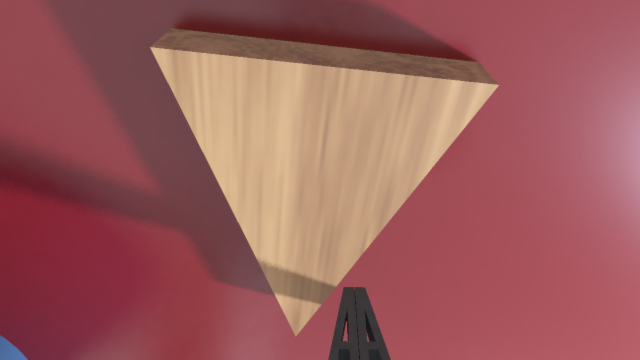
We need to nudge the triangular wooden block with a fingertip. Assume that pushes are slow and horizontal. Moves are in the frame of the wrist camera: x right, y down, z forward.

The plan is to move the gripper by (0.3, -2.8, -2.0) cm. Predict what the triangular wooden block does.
It slides along with almost no turn.

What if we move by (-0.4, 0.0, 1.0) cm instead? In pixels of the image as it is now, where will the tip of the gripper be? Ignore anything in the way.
(339, 284)

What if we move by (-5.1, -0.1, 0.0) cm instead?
(191, 290)
